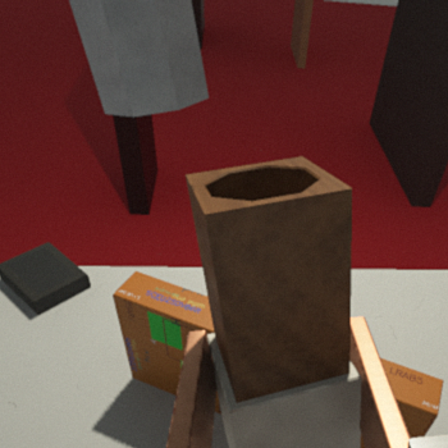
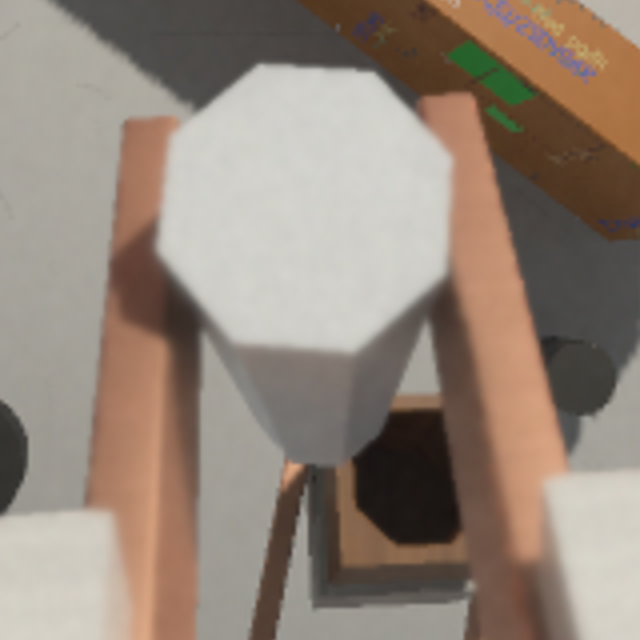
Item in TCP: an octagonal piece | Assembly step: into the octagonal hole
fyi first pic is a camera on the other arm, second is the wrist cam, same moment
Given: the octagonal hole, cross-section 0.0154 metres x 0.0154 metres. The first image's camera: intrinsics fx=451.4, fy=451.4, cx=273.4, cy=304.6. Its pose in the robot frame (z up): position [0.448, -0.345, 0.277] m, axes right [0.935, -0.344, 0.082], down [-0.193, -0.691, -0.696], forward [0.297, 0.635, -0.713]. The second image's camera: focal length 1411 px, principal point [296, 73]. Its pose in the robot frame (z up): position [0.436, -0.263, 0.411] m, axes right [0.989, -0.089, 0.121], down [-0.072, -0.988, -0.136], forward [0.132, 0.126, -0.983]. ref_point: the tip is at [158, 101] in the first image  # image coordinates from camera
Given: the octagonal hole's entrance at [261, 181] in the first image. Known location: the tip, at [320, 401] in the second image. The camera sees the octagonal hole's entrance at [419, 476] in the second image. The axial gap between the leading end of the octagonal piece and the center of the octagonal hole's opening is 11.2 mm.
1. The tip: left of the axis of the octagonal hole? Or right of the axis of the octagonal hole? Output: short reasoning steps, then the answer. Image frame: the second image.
Tip at [320, 401], octagonal hole at [419, 476]
Gap along the axis ≈ 11.2 mm
Pushed straight in, it lands at [316, 419]
Its miss has a component of 101.2 px left
Scale that way ≈ 8.39 px/mm
Offset = 101.2 / 8.39 = 12.1 mm
Answer: Left

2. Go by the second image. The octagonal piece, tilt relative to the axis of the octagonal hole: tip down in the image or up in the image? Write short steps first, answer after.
Tip at [320, 401]
50 mm back along its center line: [315, 338]
If it were straight, that would be at [346, 283]
The difference has a component of 54.7 px down in the image
At about 12.35 px/mm, that's 54.7 / 12.35 = 4.4 mm
Its back end leans asin(4.4 / 50) = 5° that way, so its tip points up in the image
Answer: Up

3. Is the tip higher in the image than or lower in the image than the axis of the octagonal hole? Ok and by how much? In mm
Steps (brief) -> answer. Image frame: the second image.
Tip at [320, 401], octagonal hole at [419, 476]
Gap along the axis ≈ 11.2 mm
Pushed straight in, it lands at [316, 419]
Its miss has a component of 56.5 px up in the image
Scale that way ≈ 8.59 px/mm
Offset = 56.5 / 8.59 = 6.6 mm
Answer: Higher, 6.6 mm

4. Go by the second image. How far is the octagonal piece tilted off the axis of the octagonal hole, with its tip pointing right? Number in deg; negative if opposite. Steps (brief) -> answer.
Tip at [320, 401]
50 mm back along its center line: [315, 338]
If it were straight, that would be at [346, 283]
The difference has a component of 31.1 px left
At about 12.55 px/mm, that's 31.1 / 12.55 = 2.5 mm
Its back end leans asin(2.5 / 50) = 3° that way, so its tip points right
Answer: +3
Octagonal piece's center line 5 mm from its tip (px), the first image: [148, 60]
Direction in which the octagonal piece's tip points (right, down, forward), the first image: [0.11, 0.79, 0.60]
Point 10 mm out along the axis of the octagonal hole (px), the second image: [428, 463]
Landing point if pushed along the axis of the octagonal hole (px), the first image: [173, 181]
